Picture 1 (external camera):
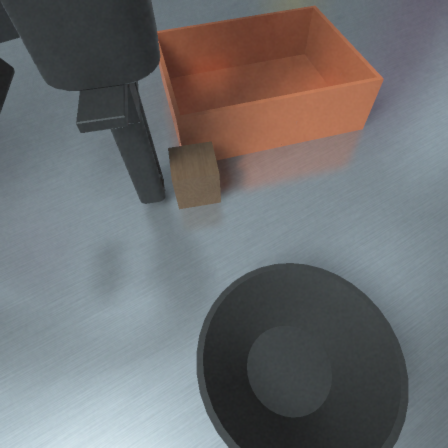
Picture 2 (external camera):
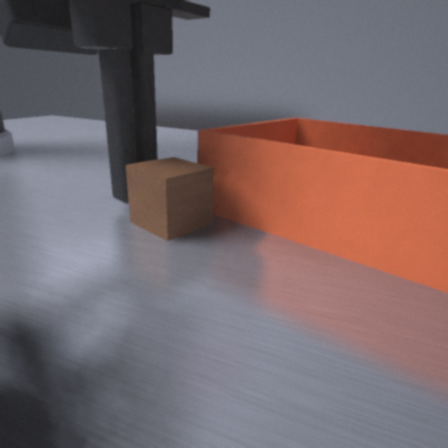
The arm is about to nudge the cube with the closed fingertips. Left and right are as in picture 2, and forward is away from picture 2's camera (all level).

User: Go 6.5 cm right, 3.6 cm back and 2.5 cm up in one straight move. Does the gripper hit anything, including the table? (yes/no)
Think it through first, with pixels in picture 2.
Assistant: Path of the gripper's tip: [136, 197] to [234, 181]
Height above the table: 0.7 cm to 3.1 cm
After 1.0 cm, a finger hits the cube at [143, 162].
Answer: yes
